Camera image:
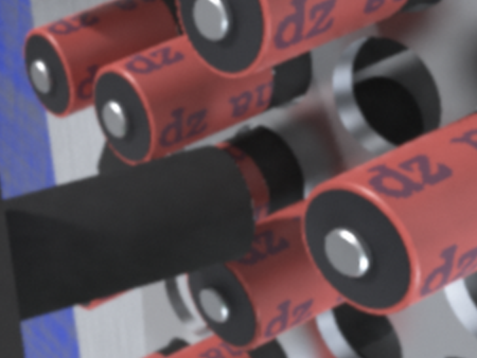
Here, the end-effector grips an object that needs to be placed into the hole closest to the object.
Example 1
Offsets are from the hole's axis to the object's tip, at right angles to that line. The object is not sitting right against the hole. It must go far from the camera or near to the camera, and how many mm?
Near to the camera, by 3.6 mm.

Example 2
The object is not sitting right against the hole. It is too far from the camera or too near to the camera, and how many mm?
Too far from the camera, by 3.6 mm.

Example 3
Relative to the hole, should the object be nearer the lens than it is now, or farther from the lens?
Nearer

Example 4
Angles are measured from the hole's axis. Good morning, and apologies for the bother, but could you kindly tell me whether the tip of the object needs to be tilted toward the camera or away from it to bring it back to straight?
Away

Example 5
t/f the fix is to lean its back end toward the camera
true

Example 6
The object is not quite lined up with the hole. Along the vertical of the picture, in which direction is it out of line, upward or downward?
Downward

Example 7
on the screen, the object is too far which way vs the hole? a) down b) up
a

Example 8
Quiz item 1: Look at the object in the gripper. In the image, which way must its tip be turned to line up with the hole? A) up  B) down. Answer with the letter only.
A
